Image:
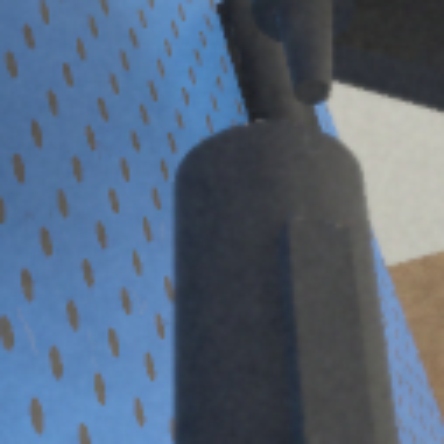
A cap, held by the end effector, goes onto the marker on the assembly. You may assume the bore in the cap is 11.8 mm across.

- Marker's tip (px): (312, 92)
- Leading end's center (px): (268, 182)
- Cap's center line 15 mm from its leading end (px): (280, 358)
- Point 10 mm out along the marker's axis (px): (322, 188)
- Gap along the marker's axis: 0.0110 m
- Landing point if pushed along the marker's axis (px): (261, 76)
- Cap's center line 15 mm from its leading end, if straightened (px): (280, 358)

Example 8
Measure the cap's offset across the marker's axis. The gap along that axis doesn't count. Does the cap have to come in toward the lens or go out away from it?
out

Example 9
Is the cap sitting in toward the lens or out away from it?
in
